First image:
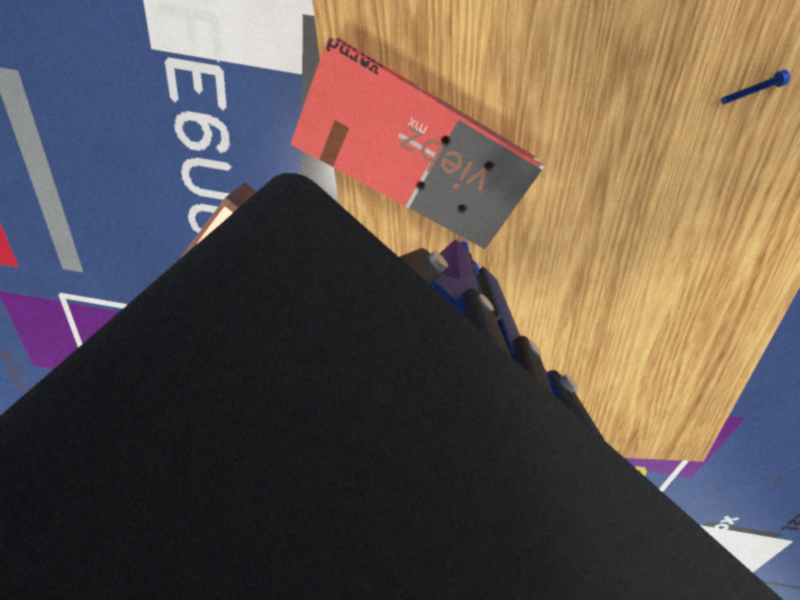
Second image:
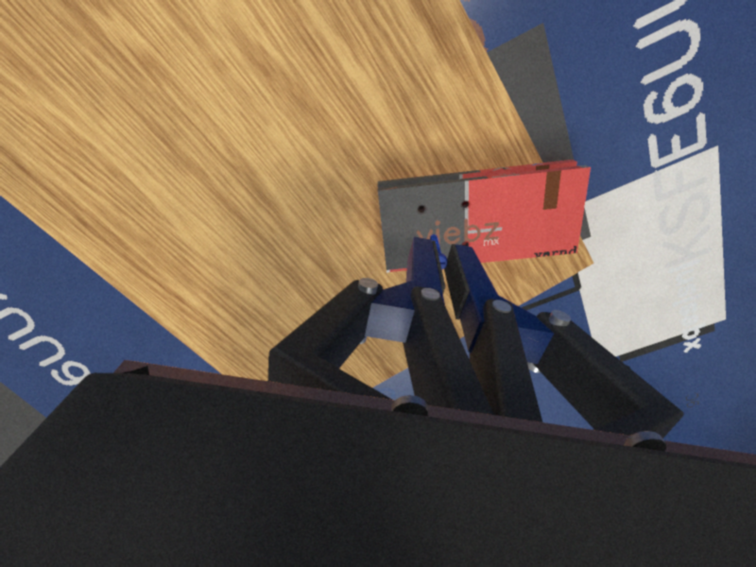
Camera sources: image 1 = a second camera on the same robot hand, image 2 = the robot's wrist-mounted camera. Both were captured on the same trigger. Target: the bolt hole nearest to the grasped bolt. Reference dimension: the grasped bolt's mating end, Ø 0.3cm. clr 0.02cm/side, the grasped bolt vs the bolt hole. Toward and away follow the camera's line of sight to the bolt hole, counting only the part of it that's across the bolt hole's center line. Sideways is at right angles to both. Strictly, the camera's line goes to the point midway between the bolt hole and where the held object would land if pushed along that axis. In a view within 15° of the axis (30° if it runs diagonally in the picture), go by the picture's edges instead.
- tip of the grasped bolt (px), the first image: (463,244)
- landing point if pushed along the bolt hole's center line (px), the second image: (422,208)
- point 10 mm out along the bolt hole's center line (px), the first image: (462,217)
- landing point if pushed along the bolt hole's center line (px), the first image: (460,209)
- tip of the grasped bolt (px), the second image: (433,237)
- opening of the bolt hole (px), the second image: (421,209)

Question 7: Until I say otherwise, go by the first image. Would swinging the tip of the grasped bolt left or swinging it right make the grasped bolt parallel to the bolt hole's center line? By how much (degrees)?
Unclear from this view: probably between 35° left and 23° right. A closer look or another angle would help.
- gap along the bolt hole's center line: 36.7 mm

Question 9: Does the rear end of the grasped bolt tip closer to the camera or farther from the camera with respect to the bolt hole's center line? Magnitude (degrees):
Unclear from this view: somewhere between 54° closer and 7° farther. A closer look or another angle would help.
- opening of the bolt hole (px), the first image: (461,208)
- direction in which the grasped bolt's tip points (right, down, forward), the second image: [0.03, -0.52, 0.85]

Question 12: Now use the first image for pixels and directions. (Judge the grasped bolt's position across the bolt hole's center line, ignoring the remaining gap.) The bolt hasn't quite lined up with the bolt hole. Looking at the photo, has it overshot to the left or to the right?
It has overshot to the left.

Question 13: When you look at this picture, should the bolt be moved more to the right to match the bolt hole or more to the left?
right
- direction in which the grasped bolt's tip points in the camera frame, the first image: [0.03, -0.52, 0.85]
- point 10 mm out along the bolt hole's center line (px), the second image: (424,216)

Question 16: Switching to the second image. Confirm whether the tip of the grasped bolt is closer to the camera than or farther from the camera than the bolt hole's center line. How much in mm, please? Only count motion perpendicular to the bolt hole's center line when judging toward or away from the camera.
0.4 mm closer

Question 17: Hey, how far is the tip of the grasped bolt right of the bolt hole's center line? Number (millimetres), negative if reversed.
0.6
